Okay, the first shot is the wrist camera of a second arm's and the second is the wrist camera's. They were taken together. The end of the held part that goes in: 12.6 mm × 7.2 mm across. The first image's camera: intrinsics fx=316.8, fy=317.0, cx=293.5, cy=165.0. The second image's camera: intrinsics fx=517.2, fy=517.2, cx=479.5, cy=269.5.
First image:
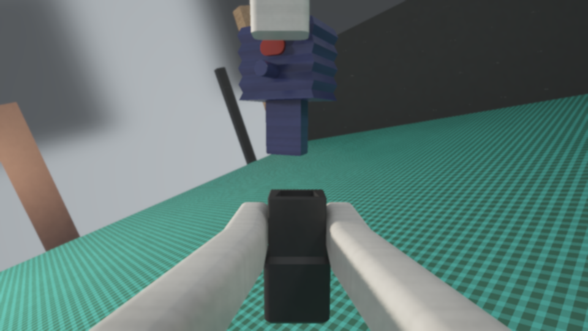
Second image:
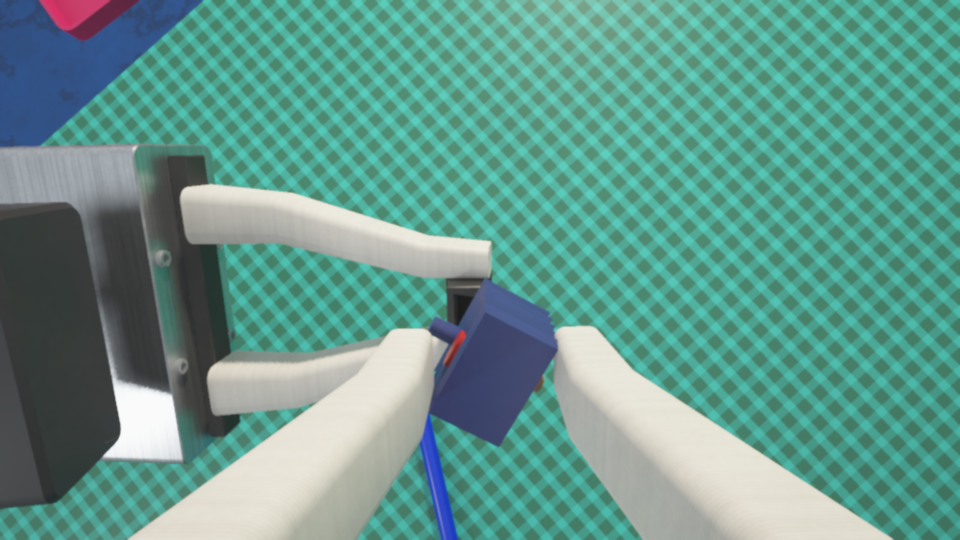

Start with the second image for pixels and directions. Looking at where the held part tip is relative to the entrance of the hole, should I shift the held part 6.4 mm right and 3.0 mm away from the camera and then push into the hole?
No. That move goes the wrong way. Twist the held part 29° counterclockwise, as seen from its rear end. Move the held part 6.4 mm left and 3.0 mm away from the camera. Then slide it straight in.
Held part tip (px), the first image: [288, 154]
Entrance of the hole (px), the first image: [297, 193]
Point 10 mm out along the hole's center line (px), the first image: [297, 160]
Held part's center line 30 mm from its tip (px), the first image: [288, 57]
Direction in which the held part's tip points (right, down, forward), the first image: [0.00, 0.99, 0.15]
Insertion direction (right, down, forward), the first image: [0.00, 0.99, 0.15]
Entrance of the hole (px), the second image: [467, 315]
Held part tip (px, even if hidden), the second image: [490, 318]
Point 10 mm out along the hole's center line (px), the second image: [466, 326]
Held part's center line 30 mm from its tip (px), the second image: [491, 364]
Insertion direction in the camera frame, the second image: [0.01, -0.23, 0.97]
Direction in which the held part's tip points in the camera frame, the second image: [0.01, -0.23, 0.97]
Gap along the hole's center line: 11.4 mm
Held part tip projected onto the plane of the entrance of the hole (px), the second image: [490, 306]
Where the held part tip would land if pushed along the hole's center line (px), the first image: [288, 188]
